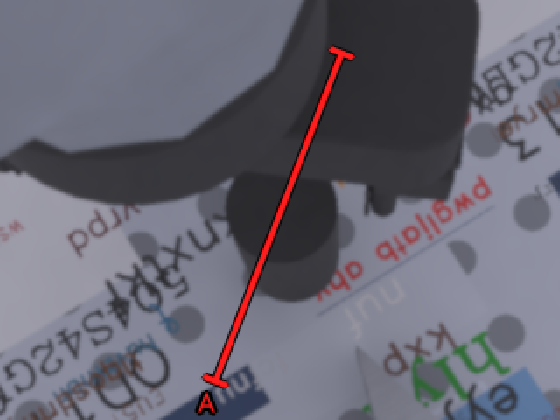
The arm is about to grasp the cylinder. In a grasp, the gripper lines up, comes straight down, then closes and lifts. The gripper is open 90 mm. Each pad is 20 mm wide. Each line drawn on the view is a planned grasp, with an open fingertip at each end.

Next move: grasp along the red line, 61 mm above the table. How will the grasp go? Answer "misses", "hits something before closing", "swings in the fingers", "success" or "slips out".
success
